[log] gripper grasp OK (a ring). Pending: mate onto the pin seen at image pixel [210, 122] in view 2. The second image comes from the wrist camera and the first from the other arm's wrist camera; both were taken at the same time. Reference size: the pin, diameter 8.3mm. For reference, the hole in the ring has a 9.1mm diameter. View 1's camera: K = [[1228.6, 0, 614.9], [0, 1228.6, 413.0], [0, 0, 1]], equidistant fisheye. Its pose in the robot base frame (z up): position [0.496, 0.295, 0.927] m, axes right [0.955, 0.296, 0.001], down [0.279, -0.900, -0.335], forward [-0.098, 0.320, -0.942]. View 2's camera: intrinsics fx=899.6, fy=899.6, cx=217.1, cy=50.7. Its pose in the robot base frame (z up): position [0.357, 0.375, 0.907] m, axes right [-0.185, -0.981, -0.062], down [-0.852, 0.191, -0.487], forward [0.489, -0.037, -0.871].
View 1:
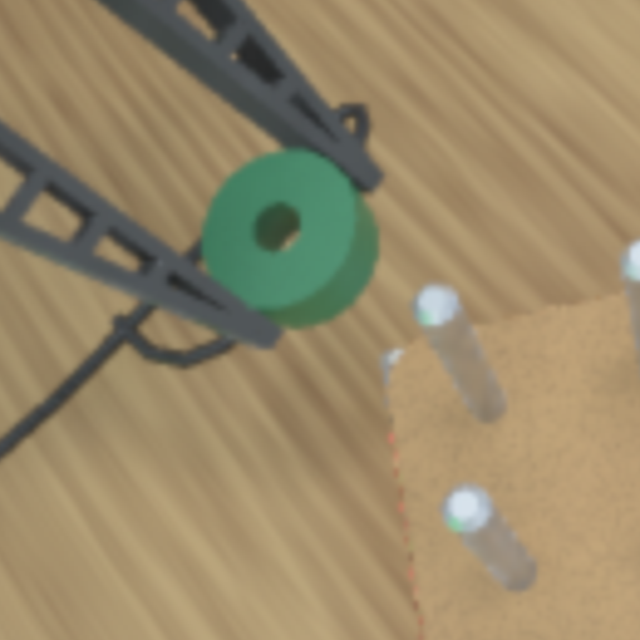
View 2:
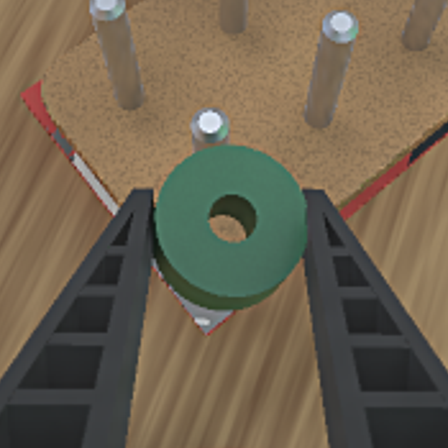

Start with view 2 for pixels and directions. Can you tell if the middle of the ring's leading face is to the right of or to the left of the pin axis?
Right

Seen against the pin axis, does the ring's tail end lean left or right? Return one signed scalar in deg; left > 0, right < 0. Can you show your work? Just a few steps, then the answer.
Leading end at [223, 237]
10 mm back along its center line: [230, 223]
If it were straight, that would be at [223, 224]
The difference has a component of 7.1 px right
At about 5.28 px/mm, that's 7.1 / 5.28 = 1.3 mm
Its tail end leans asin(1.3 / 10) = 7° that way, so its leading end points left
=> -7

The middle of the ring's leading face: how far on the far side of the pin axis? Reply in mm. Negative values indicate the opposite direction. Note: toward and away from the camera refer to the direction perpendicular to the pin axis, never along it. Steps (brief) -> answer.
View 2: leading end at [223, 237], pin at [210, 122]
View 1: leading end at [305, 252], pin at [432, 299]
Let g be the gap along the axis, d the offset away from view 2's camera, and s the offset to the right in view 2
s ≈ 1.9 mm
In view 2 it looks -23.0 mm out along the axis: 0.36 g + 0.93 d - 0.01 s = -23.0
In view 1 it looks 18.7 mm out along the axis: 0.46 g - 0.73 d - 0.51 s = 18.7
Solving: g = 2.2 mm, d = -25.6 mm
=> -25.6
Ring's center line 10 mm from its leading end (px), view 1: [284, 234]
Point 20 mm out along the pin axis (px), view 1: [405, 250]
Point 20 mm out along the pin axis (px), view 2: [208, 85]
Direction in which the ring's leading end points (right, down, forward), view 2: [-0.12, 0.45, 0.89]
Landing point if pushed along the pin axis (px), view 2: [223, 240]
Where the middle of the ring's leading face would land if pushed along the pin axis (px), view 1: [309, 258]
